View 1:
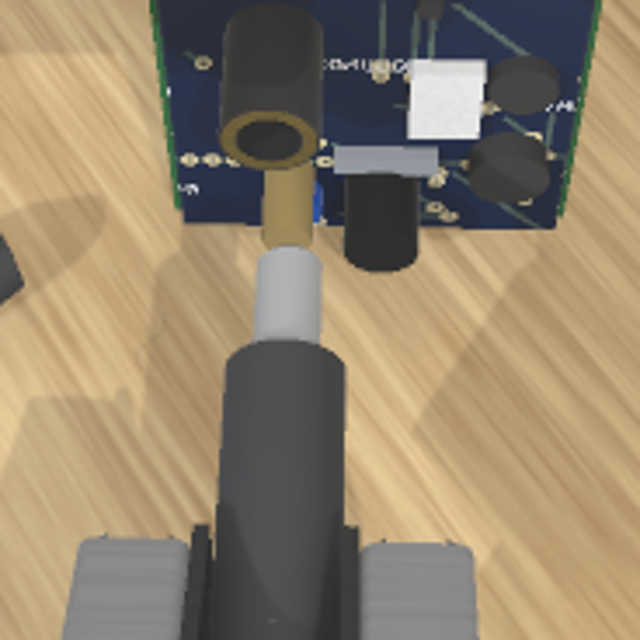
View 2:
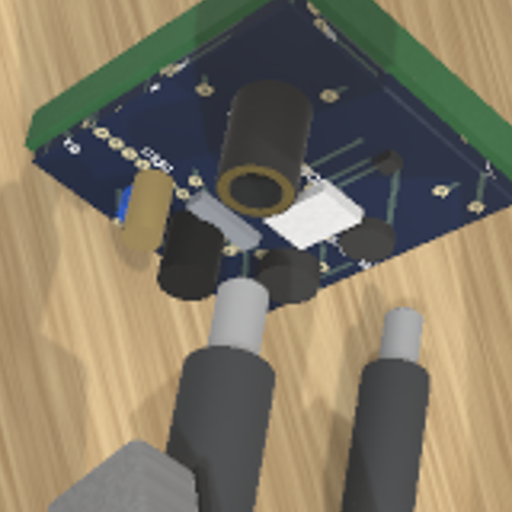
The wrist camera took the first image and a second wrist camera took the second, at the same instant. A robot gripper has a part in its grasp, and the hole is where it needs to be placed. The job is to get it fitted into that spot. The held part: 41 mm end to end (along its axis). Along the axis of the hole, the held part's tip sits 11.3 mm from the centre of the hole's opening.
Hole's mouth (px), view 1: (269, 140)
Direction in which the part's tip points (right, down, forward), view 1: [0.02, -0.80, 0.59]
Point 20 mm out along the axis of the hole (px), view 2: (226, 341)

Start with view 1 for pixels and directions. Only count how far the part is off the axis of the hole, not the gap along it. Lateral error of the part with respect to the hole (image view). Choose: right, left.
Right
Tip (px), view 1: (290, 257)
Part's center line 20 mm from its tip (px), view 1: (281, 471)
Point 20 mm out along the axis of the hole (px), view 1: (259, 338)
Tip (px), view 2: (244, 288)

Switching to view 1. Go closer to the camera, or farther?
Closer.

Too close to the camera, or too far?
Too far.
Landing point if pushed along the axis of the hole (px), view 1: (294, 150)
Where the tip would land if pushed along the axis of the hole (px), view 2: (260, 206)
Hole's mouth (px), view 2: (255, 191)

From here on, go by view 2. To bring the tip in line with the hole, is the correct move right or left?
Left

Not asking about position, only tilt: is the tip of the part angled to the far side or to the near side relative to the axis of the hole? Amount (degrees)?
1° to the far side
